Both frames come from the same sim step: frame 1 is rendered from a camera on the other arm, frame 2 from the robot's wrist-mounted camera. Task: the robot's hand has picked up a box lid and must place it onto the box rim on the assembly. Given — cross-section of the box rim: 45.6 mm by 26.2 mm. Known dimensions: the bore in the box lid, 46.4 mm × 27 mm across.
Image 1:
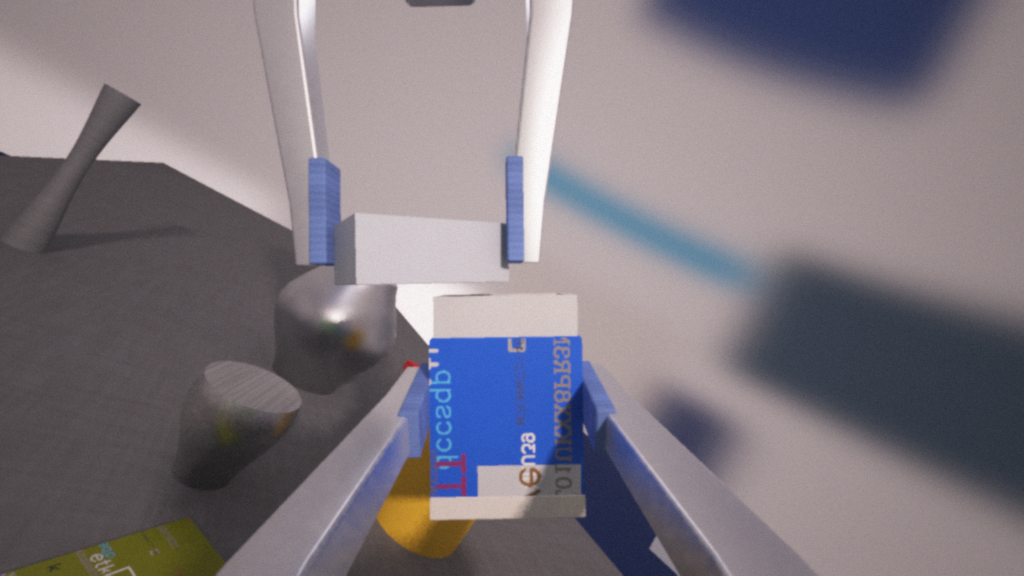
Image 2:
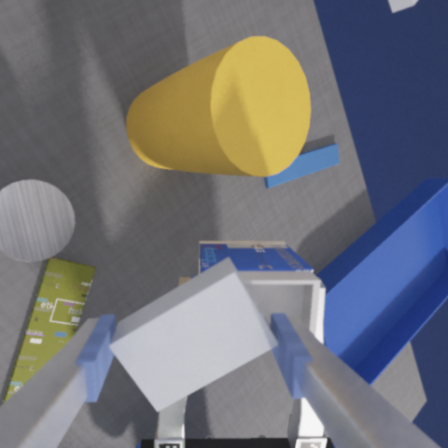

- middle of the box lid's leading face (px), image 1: (422, 283)
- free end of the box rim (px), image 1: (504, 294)
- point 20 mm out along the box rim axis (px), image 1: (503, 237)
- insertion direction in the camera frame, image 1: [0.01, 1.00, -0.01]
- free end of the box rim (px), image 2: (262, 311)
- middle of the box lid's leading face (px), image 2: (193, 321)
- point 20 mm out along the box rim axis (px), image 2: (272, 332)
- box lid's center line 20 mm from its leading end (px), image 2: (194, 345)
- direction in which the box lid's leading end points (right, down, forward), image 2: [-0.02, -0.25, 0.97]
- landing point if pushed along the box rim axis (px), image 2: (193, 316)
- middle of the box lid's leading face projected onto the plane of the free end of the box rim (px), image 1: (422, 296)

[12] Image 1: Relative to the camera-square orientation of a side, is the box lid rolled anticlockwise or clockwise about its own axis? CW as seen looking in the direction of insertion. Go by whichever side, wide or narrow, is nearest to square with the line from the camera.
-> anticlockwise

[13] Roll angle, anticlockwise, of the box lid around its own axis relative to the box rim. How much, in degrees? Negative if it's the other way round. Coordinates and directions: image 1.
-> 32

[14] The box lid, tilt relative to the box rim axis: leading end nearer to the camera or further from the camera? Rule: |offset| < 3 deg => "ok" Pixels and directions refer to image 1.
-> ok

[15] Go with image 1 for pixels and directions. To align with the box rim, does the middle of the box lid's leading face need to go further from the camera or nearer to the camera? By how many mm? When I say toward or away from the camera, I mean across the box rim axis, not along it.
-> 0 mm

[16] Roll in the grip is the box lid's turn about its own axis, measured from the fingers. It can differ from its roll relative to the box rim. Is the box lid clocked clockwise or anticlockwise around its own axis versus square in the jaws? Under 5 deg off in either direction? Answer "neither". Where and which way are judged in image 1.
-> anticlockwise

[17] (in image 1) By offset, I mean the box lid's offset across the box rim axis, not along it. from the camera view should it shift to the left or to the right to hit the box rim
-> to the right

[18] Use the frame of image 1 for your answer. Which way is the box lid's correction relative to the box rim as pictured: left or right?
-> Right
